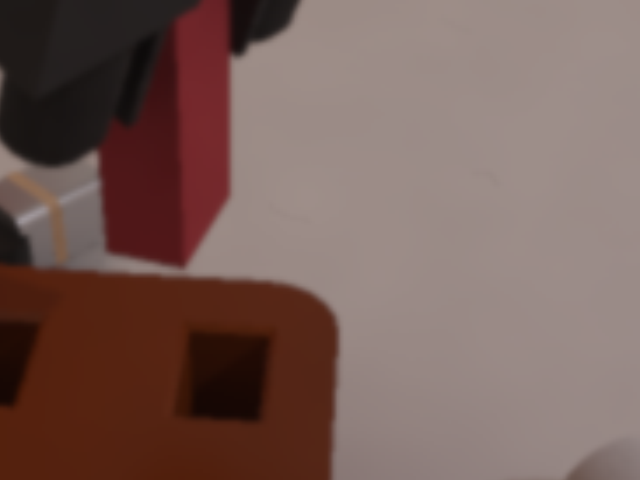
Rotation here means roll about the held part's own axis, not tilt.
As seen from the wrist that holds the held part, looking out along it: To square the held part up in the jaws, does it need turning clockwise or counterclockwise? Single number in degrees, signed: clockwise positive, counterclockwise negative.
17
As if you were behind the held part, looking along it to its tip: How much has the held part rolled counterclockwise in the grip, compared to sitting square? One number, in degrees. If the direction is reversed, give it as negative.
17
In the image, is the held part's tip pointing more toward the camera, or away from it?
Away
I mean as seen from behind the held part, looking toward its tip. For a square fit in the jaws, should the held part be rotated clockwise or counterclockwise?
Clockwise
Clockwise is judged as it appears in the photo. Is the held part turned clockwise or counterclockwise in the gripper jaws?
Counterclockwise
